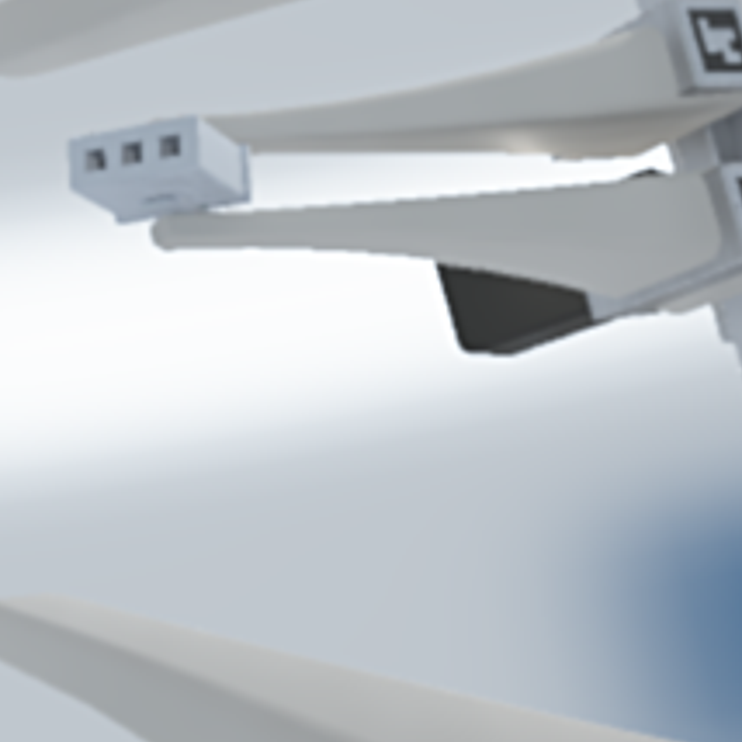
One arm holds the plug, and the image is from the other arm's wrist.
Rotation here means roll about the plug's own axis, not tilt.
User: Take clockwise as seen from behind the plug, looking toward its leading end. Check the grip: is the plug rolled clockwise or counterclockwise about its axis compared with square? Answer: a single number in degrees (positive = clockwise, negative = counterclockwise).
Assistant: -8

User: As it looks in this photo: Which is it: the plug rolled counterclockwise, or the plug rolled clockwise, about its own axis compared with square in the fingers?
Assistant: clockwise

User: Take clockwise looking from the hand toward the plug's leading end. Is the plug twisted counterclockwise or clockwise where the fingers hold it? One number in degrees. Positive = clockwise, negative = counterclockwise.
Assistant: -8

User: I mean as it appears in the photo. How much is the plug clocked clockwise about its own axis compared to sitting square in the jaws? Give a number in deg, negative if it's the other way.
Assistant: 8
